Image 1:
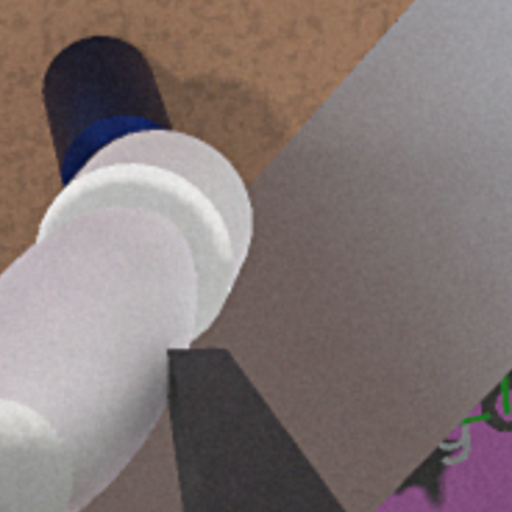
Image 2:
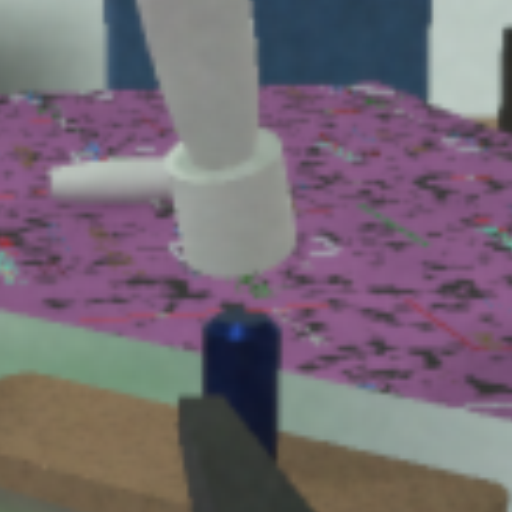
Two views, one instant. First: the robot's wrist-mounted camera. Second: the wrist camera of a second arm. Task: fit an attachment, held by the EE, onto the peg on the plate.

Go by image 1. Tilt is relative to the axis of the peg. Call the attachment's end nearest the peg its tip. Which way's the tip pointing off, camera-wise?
Away from the camera.
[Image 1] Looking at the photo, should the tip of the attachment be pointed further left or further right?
It should be pointed further left.
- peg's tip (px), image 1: [124, 179]
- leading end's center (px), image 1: [160, 220]
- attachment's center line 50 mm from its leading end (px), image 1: [65, 366]
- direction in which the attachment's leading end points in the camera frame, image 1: [0.16, -0.24, 0.96]
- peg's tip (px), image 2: [242, 316]
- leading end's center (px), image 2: [240, 248]
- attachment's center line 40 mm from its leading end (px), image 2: [196, 13]
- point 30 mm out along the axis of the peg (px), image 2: [246, 126]
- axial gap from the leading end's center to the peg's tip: 11 mm
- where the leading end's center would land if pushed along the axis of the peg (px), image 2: [239, 313]
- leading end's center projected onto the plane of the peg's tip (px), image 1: [146, 176]
